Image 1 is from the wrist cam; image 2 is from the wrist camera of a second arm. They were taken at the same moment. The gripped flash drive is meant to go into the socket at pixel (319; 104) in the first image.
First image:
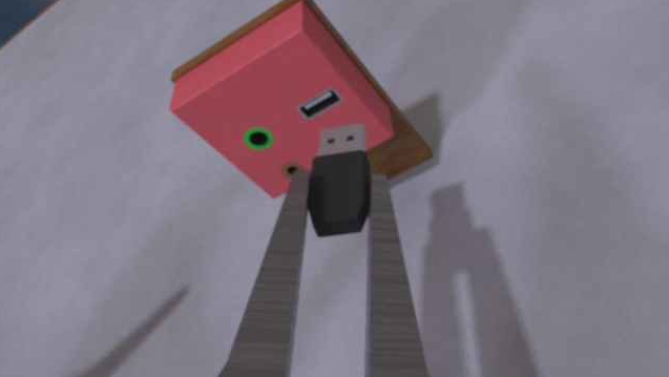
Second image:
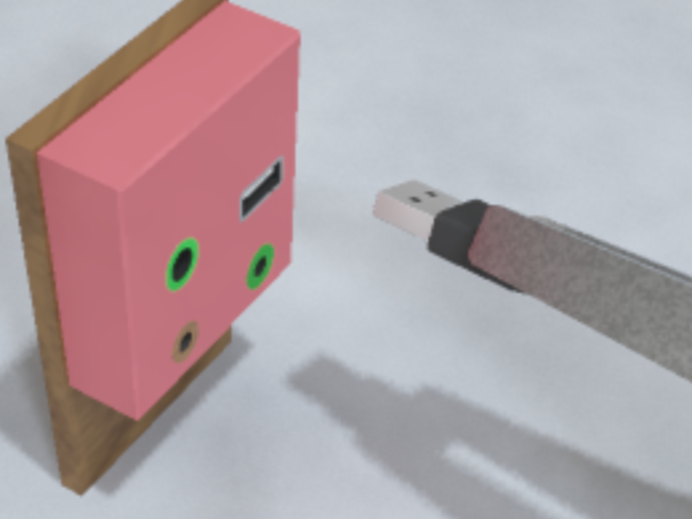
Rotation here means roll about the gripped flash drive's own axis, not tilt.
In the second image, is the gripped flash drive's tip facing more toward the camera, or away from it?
away
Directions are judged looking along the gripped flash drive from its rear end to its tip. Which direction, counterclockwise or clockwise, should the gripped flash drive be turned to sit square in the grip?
clockwise
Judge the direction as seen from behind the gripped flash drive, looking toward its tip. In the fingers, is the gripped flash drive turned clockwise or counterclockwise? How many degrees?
counterclockwise, 17°
